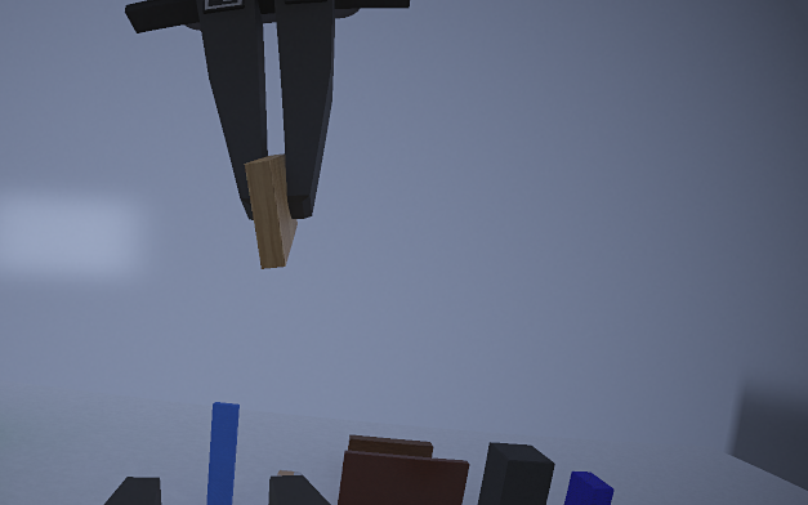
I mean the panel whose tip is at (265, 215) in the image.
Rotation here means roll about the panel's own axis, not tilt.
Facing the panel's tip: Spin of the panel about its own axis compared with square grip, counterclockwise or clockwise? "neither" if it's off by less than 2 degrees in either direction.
counterclockwise
